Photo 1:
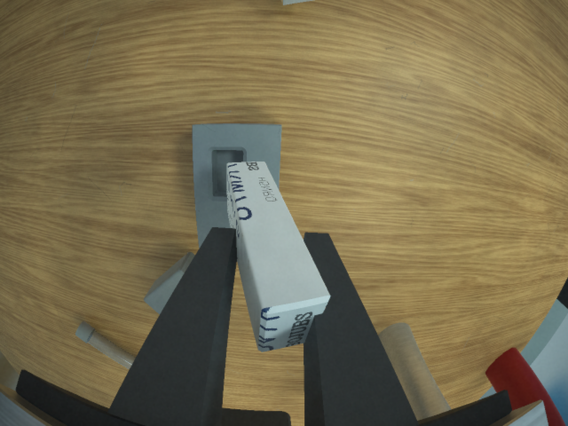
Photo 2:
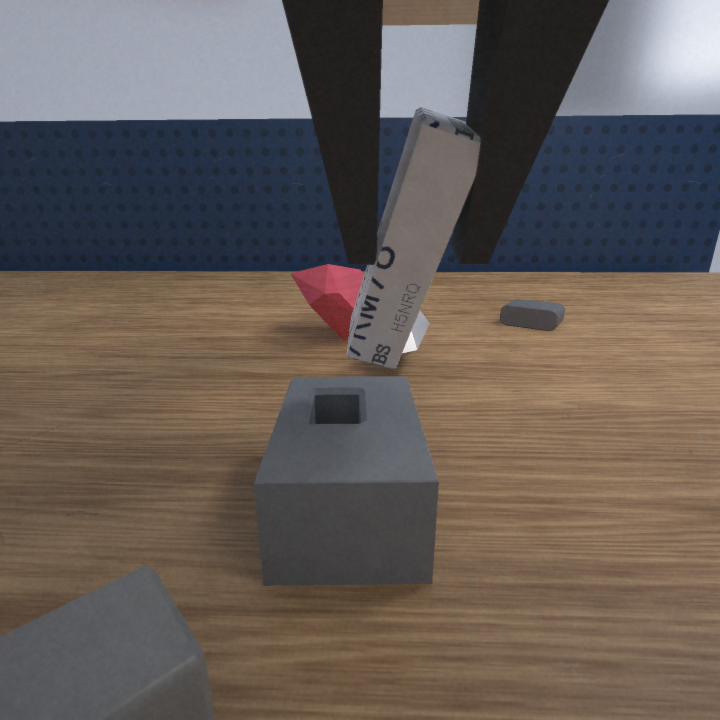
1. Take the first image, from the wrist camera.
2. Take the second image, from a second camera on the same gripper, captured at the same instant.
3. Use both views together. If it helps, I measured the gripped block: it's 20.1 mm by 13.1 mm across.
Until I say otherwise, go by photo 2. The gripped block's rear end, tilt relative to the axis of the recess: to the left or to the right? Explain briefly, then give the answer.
Leading end at x=371, y=343
50 mm back along its center line: x=440, y=149
If it were straight, that would be at x=372, y=138
The difference has a component of 60.8 px to the right
At about 4.55 px/mm, that's 60.8 / 4.55 = 13.4 mm
Its rear end leans asin(13.4 / 50) = 16° that way, so its leading end points to the left
Final answer: Right
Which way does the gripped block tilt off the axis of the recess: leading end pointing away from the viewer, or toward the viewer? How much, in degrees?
Away, 18 deg
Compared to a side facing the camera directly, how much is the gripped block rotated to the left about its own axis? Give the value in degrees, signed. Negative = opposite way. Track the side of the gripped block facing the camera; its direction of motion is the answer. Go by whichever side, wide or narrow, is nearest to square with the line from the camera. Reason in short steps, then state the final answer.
Across its leading end, its midline runs from x=350, y=337 to x=391, y=348
Square to the camera, that would run from x=351, y=336 to x=391, y=350
So it's rolled about 9° to the right
Final answer: -9
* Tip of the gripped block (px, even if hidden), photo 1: x=244, y=186
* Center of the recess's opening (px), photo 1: x=226, y=174
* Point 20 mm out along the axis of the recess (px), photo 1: x=216, y=186
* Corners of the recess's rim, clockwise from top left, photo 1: x=210, y=150, x=242, y=150, x=242, y=198, x=212, y=197
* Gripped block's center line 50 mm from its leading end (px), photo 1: x=284, y=309
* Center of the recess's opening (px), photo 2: x=335, y=404
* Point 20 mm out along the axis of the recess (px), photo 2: x=334, y=336
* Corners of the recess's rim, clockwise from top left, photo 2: x=314, y=389, x=359, y=389, x=360, y=420, x=307, y=421
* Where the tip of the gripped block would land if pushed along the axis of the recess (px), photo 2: x=371, y=404
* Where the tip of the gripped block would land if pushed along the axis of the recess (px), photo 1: x=249, y=175
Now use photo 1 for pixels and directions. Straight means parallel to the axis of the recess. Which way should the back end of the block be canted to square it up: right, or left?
It should be canted left.
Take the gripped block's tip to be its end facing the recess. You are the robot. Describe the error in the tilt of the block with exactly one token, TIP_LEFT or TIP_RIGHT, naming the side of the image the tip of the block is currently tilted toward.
TIP_LEFT
